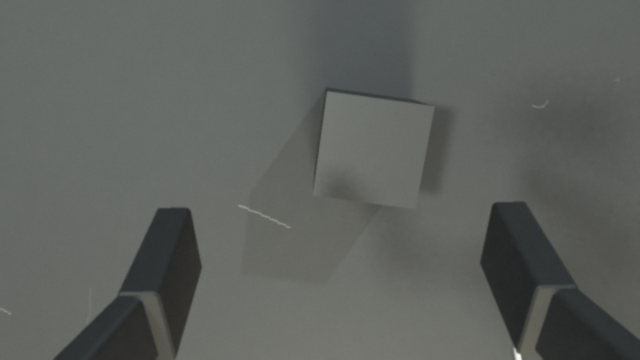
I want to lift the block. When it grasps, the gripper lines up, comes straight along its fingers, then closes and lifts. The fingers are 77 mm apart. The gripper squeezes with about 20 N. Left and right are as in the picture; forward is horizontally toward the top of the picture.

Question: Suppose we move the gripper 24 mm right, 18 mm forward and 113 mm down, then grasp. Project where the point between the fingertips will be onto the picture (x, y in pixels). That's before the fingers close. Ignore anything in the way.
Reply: (381, 125)

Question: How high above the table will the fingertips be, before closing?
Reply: 43 mm

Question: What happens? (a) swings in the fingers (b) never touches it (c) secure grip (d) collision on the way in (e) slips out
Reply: c

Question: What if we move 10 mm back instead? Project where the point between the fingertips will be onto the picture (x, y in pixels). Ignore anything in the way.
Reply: (340, 272)

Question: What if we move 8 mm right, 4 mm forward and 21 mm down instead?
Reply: (364, 203)

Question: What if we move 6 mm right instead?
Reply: (364, 236)

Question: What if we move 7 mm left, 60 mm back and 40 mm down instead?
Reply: (316, 355)

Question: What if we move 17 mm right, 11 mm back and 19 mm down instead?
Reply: (392, 250)

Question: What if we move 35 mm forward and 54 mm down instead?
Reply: (335, 93)

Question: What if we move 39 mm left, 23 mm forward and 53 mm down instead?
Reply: (227, 128)

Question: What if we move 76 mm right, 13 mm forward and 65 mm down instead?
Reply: (528, 151)
